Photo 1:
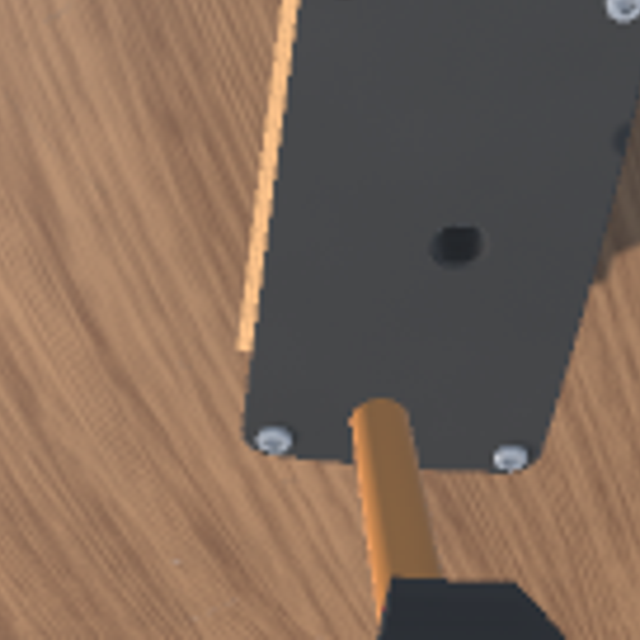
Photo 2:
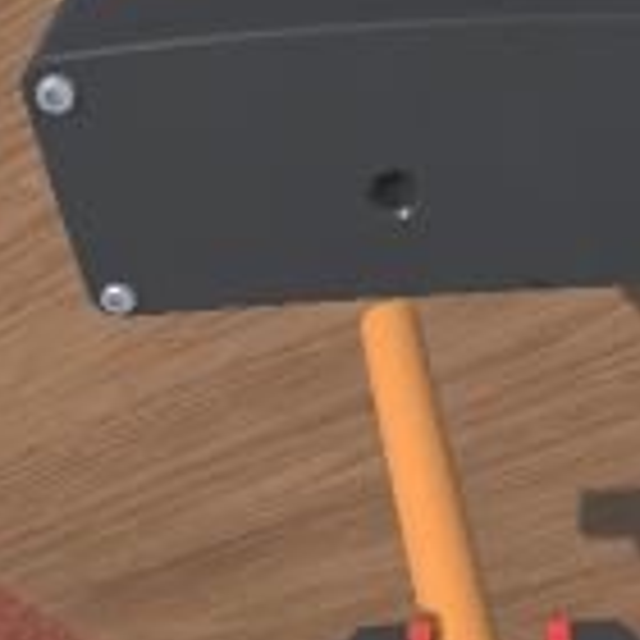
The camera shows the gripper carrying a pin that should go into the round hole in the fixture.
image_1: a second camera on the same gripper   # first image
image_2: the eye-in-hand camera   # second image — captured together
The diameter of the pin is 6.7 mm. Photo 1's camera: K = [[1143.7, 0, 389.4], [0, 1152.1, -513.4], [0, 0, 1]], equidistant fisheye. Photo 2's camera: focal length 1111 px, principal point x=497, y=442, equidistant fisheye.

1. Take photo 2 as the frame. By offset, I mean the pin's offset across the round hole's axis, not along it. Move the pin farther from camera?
Yes
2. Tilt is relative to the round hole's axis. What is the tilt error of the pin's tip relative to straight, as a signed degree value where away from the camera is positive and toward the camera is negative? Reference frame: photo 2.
-3°
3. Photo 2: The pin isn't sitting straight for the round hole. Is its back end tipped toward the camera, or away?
Away
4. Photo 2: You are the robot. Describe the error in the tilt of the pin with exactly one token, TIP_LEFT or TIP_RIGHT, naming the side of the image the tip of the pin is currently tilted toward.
TIP_LEFT
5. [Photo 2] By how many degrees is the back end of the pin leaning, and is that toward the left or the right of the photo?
9°, toward the right.
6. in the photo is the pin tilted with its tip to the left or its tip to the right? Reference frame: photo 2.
left
